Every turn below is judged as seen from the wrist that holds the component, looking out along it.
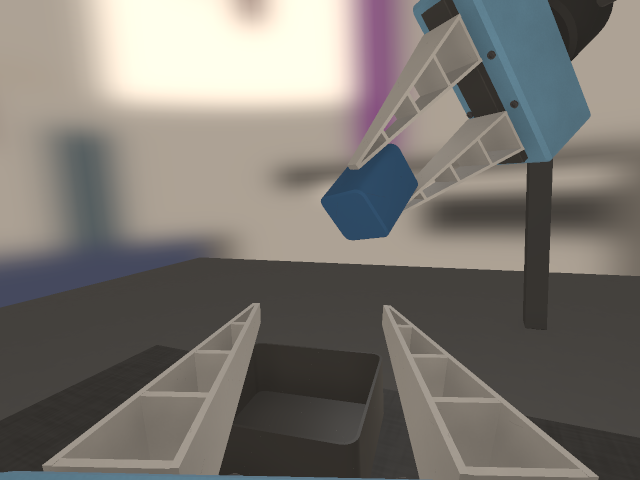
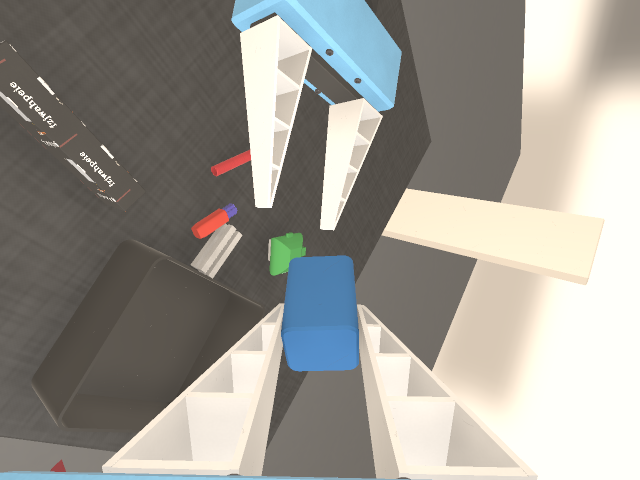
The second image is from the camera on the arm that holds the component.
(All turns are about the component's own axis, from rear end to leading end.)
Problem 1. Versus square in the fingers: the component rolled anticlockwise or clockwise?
anticlockwise
